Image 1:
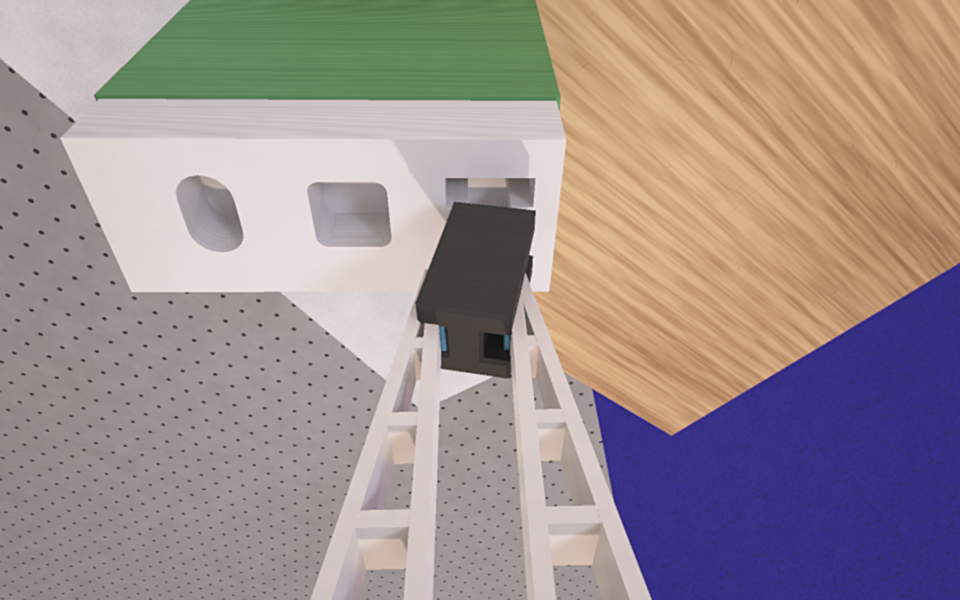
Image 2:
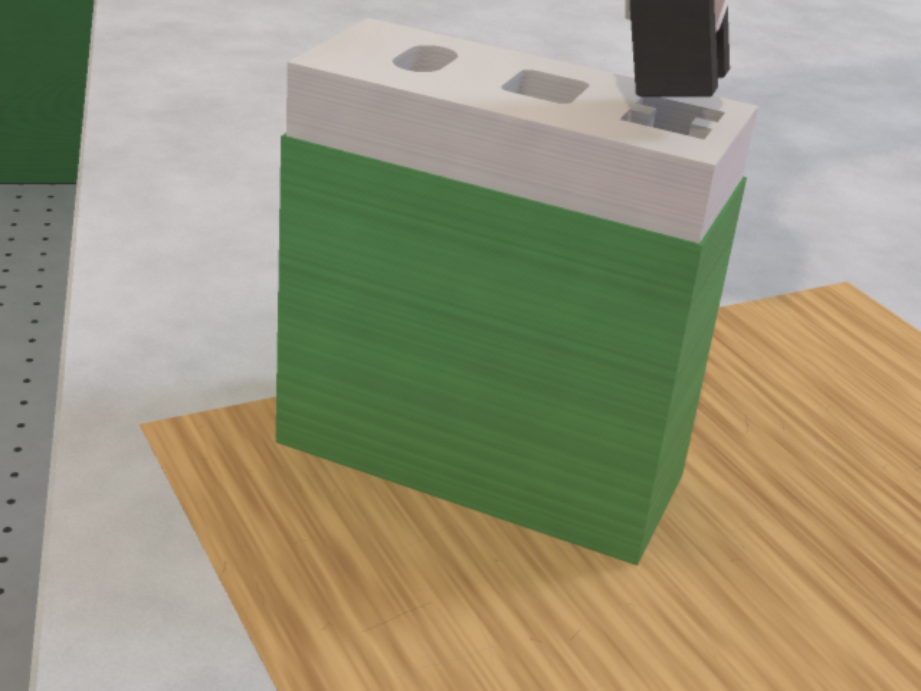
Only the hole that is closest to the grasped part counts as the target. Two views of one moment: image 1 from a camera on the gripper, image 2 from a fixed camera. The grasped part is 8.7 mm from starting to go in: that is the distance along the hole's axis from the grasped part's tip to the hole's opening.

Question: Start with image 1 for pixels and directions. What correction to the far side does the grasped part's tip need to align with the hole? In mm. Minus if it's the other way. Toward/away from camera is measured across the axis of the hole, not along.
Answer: -0.2
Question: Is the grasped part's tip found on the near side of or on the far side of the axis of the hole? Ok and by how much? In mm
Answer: far side, 0.2 mm
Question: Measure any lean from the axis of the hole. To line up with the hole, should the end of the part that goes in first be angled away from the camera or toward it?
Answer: away
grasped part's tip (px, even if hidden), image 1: [495, 236]
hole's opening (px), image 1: [489, 215]
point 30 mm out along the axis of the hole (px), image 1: [493, 293]
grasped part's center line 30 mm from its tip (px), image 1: [469, 324]
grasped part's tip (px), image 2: [683, 84]
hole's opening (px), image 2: [673, 115]
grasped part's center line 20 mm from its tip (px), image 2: [679, 6]
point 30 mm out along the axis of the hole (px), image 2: [694, 0]
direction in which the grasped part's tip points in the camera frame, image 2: [0.13, 0.87, 0.48]
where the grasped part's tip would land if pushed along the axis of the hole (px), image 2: [677, 117]
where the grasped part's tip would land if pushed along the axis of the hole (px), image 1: [493, 216]
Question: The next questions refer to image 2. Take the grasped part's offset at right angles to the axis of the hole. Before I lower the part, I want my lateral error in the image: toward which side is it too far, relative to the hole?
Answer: The right.
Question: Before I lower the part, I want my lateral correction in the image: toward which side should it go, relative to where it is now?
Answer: The left.
